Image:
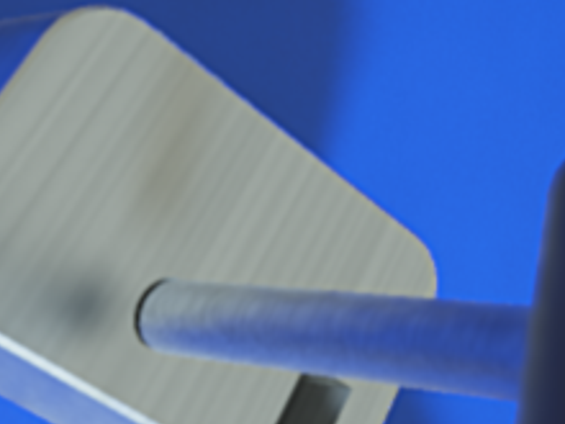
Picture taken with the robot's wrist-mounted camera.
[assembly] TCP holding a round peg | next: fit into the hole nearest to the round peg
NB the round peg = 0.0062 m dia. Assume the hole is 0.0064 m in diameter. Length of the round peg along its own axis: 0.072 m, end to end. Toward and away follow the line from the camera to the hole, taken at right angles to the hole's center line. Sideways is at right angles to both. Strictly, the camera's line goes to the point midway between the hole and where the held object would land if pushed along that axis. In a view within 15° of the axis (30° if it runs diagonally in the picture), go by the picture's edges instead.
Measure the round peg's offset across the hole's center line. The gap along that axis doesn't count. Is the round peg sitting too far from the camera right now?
No

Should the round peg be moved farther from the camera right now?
Yes

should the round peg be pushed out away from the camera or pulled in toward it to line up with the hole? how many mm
pushed out away from the camera, 3.7 mm
